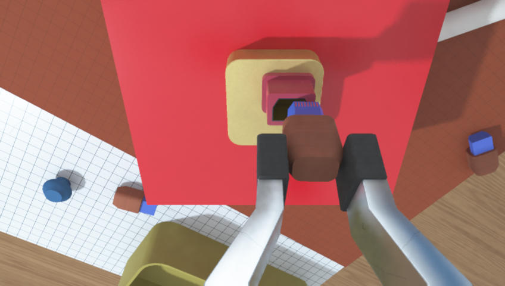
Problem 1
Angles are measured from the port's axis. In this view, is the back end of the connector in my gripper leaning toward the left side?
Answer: Yes
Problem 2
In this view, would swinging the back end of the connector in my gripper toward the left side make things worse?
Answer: Yes
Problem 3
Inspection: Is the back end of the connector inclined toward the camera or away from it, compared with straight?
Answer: The back end is inclined 3° away from the camera.
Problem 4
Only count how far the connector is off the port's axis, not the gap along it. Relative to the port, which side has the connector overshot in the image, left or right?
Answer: Right
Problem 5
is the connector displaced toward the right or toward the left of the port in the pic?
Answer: toward the right
